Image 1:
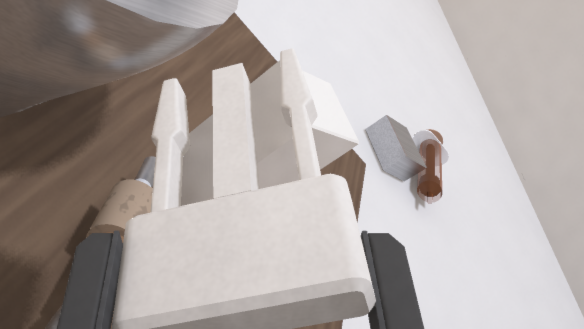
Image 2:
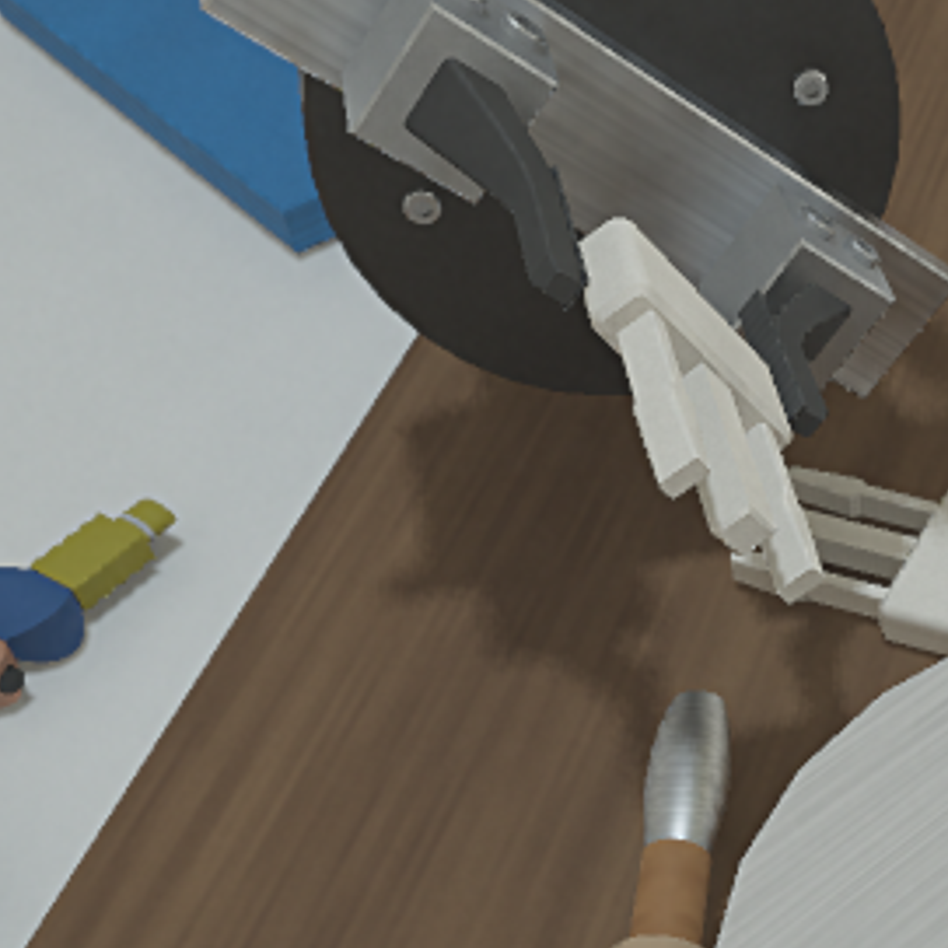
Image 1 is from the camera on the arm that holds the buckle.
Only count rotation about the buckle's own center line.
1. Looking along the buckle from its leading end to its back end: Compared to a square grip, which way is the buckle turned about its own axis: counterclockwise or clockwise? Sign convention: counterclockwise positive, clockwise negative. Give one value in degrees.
-16
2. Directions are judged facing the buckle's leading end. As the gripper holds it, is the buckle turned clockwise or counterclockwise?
Clockwise
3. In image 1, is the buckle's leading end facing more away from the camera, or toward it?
Away
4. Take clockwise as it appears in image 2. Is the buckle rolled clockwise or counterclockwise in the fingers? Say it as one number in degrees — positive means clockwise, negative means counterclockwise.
+16
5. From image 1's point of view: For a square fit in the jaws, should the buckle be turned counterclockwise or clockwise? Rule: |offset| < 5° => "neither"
Clockwise
